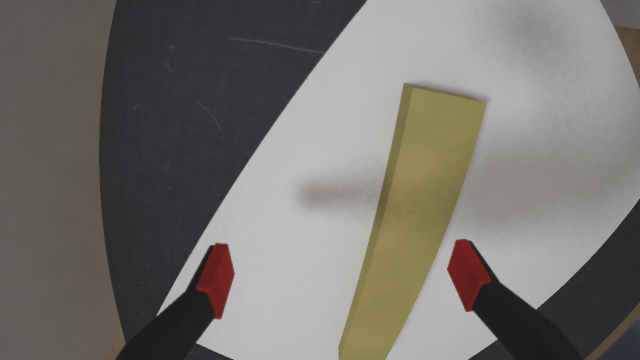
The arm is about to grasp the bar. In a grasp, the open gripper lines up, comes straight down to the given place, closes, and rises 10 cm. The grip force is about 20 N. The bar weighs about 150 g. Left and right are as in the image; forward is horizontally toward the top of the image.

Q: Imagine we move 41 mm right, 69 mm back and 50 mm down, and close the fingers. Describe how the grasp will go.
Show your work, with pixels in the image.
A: Open fingertips: (322, 285) and (455, 278)
Their height above the table: 6 mm
Way in: clear.
The fingers overlap it by 10 mm from their tips.
Width at the pads: 43 mm
Once gripped, the pads press on it about 5° from head-on.
Weight: about 150 g
Center of mass: (396, 266), 19 mm horizontally from the middle of where it's gripped
The pads can hold that.
Answer: It's held firmly, and lifts cleanly.
